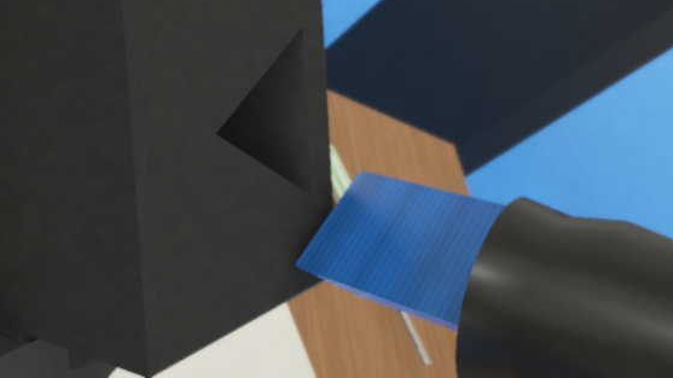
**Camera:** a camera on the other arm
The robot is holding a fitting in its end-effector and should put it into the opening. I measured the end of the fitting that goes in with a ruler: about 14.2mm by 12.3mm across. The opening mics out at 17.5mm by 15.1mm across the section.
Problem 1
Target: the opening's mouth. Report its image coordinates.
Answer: [279, 118]

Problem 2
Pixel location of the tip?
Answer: [335, 242]

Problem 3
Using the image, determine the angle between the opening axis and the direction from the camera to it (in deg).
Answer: 56.3°

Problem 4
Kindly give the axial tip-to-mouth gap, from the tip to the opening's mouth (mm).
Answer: 1.1 mm

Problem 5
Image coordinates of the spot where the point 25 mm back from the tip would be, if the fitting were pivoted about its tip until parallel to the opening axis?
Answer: [605, 285]

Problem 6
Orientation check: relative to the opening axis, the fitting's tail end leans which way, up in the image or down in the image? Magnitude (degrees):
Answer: down, 8.1°

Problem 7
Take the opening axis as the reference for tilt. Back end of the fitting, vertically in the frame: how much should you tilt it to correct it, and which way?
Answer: 8.1°, up

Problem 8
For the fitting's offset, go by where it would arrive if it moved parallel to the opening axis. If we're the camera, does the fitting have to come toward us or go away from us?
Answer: toward us

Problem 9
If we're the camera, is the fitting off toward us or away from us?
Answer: away from us

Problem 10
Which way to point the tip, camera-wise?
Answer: Away from the camera.

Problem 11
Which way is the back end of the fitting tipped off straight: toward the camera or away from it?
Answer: The back end is tipped away from the camera.

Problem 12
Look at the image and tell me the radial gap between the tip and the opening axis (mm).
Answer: 15.9 mm
